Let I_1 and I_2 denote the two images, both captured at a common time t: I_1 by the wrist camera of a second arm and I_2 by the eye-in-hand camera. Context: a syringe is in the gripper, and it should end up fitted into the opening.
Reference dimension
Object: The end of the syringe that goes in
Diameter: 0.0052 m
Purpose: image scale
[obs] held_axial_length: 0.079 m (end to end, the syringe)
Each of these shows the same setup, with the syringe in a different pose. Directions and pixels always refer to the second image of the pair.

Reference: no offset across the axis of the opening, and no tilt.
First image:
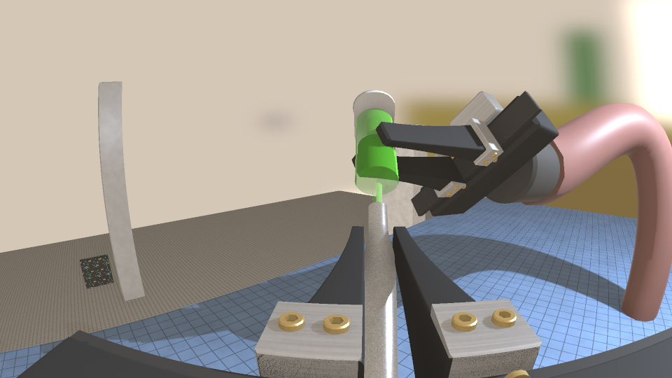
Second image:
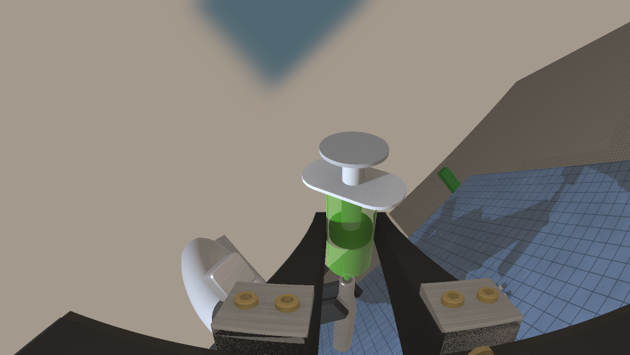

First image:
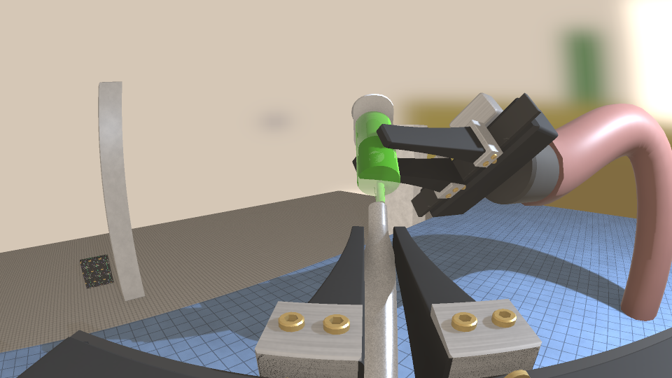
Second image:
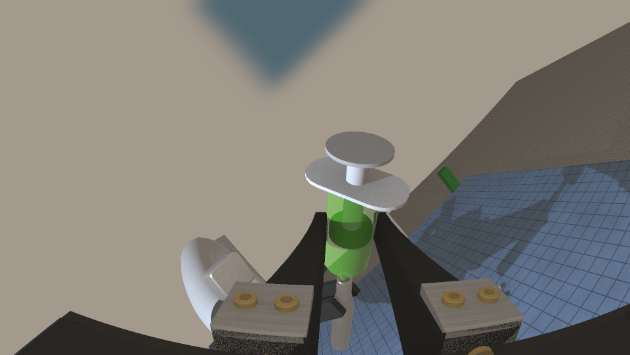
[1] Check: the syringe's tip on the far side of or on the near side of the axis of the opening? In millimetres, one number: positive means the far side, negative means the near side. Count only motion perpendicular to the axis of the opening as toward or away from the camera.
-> -1

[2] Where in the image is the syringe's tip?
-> (343, 277)

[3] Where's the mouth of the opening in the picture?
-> (344, 277)

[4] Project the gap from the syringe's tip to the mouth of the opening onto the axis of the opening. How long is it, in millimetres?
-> 2 mm

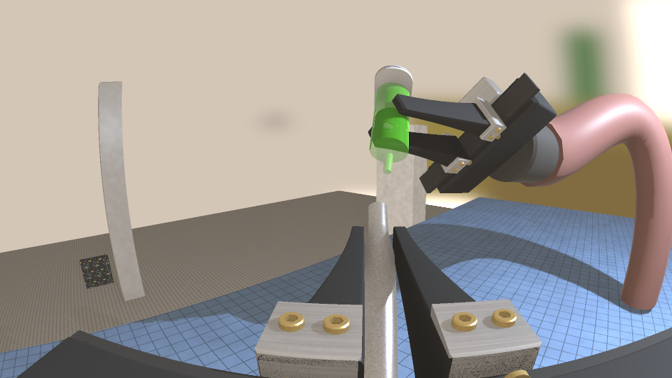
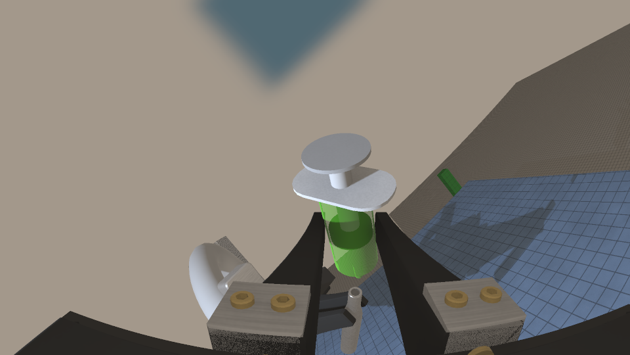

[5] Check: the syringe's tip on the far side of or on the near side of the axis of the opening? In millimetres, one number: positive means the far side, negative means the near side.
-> -7

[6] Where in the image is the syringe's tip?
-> (359, 275)

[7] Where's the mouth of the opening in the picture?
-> (355, 292)

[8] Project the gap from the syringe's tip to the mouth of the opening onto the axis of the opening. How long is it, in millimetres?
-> 26 mm

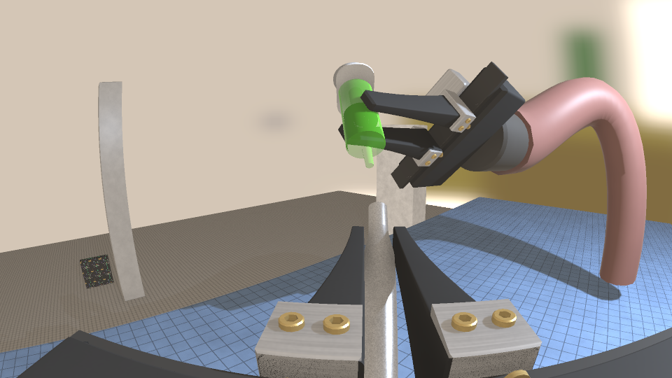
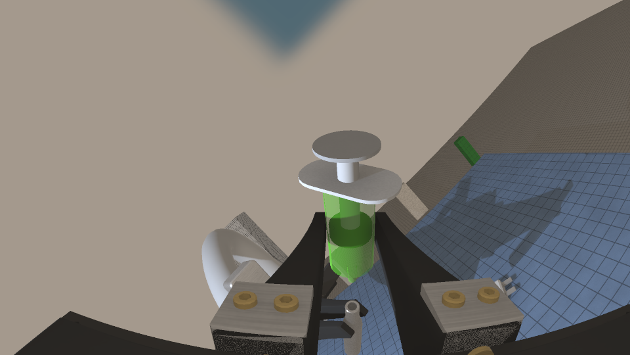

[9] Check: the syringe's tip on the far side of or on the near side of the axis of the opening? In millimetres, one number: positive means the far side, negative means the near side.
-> 4

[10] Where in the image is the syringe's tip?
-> (352, 279)

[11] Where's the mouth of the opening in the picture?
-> (352, 306)

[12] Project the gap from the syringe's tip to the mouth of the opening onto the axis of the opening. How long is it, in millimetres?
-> 25 mm

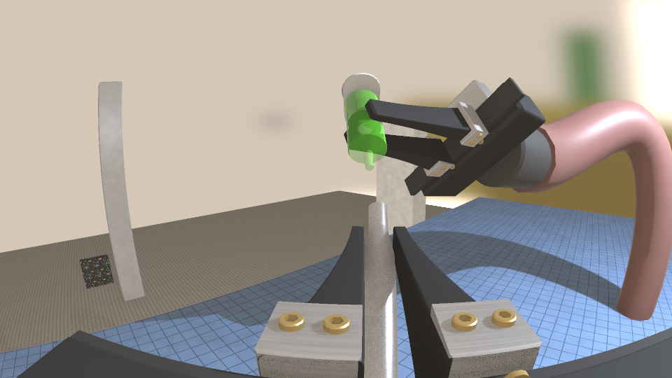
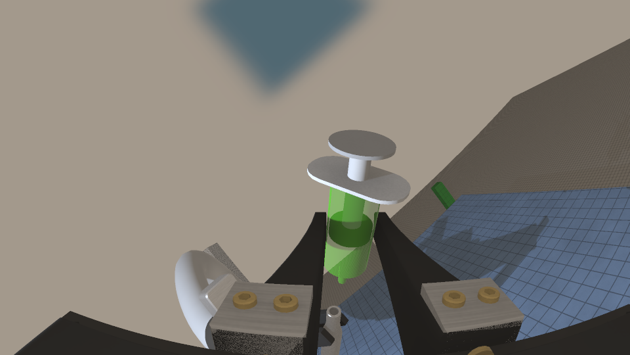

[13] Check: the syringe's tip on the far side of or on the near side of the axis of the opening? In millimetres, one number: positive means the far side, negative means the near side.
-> 2

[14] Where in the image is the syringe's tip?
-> (342, 280)

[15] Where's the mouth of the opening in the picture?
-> (334, 311)

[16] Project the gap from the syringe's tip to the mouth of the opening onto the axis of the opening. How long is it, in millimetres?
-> 27 mm

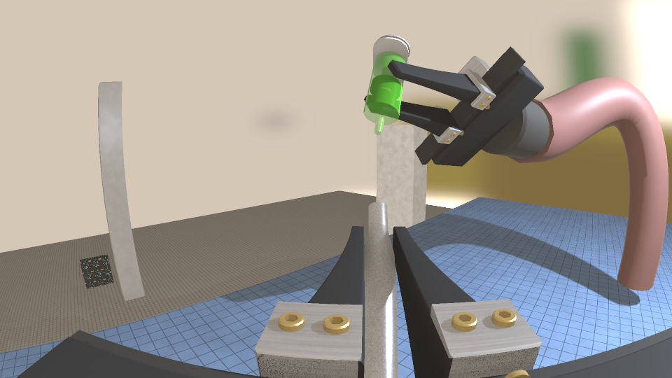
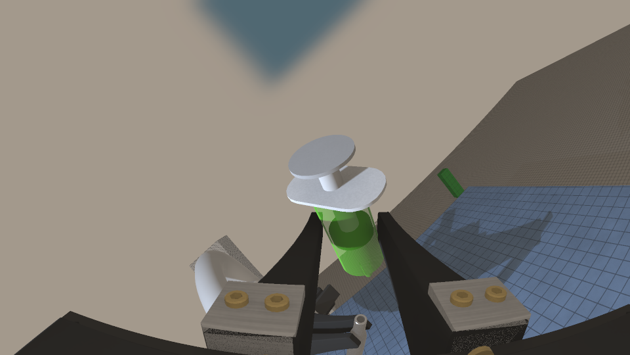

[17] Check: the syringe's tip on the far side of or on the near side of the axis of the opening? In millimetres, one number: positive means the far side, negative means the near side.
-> -2

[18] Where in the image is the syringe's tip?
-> (368, 273)

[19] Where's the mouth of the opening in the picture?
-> (360, 319)

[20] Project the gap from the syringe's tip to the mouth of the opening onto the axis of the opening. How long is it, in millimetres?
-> 55 mm
